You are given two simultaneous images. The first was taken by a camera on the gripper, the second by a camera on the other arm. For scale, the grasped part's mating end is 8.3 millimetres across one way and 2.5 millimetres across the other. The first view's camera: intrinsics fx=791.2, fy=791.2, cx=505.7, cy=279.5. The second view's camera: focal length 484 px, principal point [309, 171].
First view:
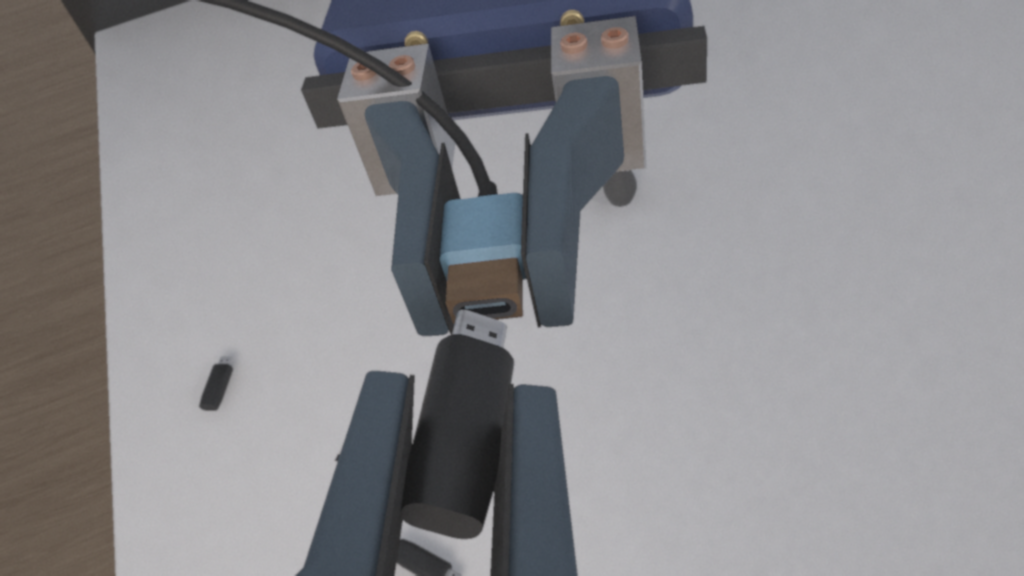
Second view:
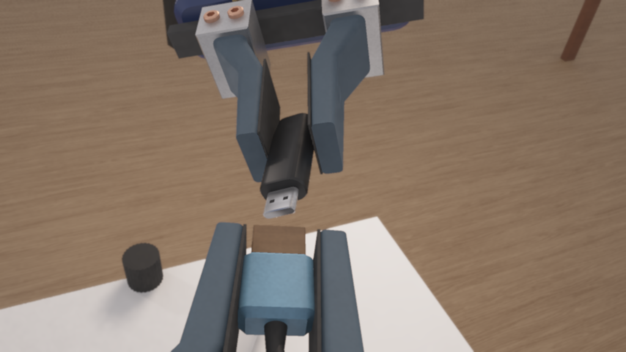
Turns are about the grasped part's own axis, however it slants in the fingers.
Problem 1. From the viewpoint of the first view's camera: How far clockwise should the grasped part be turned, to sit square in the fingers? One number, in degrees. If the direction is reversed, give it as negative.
-14
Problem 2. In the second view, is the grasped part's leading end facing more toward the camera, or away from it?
Toward
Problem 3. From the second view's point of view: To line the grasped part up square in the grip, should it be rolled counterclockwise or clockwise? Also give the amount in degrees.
14° clockwise
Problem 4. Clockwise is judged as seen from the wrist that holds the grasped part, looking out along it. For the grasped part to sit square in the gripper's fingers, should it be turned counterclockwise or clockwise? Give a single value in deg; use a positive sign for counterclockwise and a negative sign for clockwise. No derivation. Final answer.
14
